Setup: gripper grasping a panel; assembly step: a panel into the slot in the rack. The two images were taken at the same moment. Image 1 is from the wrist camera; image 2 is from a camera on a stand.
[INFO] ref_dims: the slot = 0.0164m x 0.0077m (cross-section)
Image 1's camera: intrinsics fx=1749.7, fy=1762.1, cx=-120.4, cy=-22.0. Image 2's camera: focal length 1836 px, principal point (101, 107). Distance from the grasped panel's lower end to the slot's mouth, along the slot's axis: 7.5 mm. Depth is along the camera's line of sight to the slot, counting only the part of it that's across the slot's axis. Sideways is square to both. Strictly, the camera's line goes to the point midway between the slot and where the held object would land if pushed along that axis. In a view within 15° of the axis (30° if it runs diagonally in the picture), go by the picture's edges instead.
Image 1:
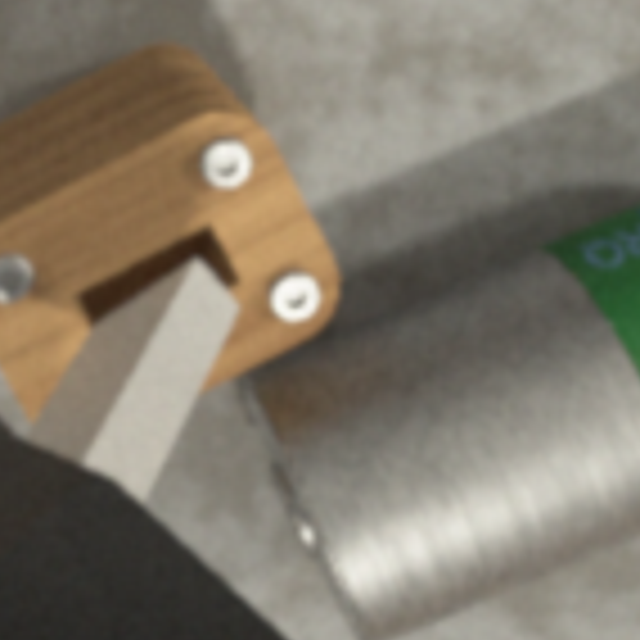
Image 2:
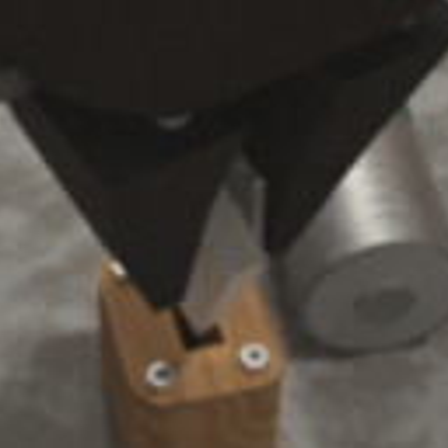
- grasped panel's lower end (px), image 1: (165, 315)
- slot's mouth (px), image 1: (156, 289)
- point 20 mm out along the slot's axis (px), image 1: (203, 374)
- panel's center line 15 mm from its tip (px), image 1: (118, 400)
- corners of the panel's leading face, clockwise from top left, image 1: (93, 325), (197, 256), (240, 305), (134, 371)
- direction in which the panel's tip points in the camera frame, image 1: [0.43, -0.37, 0.83]
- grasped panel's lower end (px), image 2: (190, 289)
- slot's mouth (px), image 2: (193, 312)
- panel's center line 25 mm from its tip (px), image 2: (201, 266)
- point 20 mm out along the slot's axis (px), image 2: (194, 240)
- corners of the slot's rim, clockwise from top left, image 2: (160, 282), (201, 274), (226, 343), (184, 352)
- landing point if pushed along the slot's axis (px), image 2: (189, 315)
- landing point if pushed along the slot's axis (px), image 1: (149, 286)
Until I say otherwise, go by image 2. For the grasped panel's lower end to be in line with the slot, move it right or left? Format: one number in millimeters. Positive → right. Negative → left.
1
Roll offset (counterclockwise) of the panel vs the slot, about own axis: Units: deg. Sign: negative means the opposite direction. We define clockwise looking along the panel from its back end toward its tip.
16.9
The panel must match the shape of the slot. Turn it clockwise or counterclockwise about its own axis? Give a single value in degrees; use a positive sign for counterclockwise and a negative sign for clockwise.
-16.9
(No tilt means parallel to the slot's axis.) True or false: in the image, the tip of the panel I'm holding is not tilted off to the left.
False
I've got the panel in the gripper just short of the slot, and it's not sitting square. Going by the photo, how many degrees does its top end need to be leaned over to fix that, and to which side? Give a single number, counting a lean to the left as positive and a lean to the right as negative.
3.9°
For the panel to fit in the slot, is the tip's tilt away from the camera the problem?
Yes
